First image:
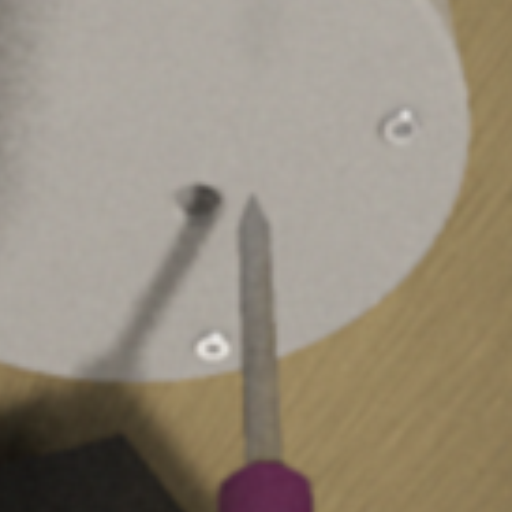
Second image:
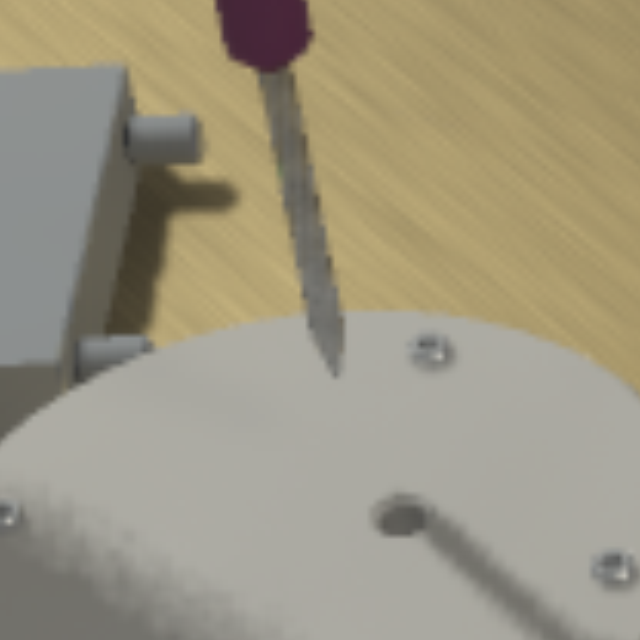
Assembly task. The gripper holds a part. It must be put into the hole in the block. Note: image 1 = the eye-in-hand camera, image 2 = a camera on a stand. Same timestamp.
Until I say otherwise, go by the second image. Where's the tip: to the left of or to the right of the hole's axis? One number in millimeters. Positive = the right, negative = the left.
-3.7
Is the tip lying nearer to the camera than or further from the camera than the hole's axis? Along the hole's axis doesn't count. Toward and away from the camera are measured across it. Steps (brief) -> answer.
The second image: tip at (337, 377), hole at (402, 514)
The first image: tip at (252, 193), hole at (197, 205)
Let g be the gap along the axis, d the offset away from the second image's camera, and s the offset to the right in the second image
s ≈ -3.7 mm
In the second image it looks 14.7 mm out along the axis: 0.79 g + 0.61 d = 14.7
In the first image it looks -1.3 mm out along the axis: 0.68 g - 0.5 d + 0.53 s = -1.3
Solving: g = 9.6 mm, d = 11.7 mm
Answer: further
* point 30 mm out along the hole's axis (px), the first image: (197, 400)
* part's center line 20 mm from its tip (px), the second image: (303, 212)
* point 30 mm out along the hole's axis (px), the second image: (353, 271)
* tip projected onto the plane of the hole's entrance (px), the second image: (352, 452)
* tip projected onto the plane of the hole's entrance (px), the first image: (250, 137)
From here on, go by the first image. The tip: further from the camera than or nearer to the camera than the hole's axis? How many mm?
10.5 mm nearer
